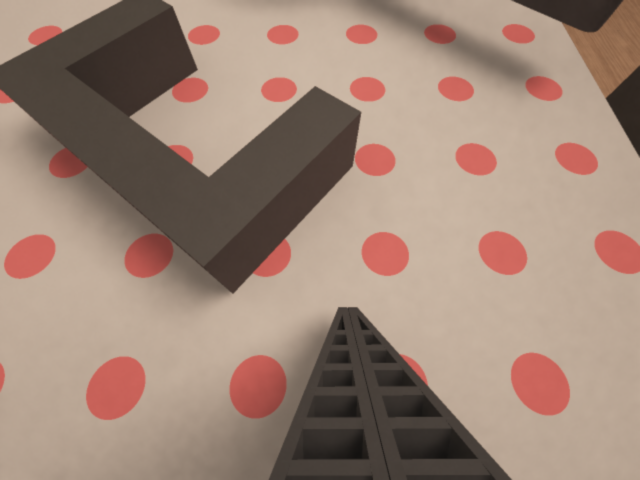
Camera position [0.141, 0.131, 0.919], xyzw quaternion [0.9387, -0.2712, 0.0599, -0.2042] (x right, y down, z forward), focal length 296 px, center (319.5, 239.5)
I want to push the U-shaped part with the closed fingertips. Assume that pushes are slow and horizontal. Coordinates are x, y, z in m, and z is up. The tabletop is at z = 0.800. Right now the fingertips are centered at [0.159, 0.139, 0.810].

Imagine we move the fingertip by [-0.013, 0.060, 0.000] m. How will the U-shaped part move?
It slides along with almost no turn.

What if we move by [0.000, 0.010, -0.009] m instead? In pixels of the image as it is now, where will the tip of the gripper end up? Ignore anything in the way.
[331, 307]
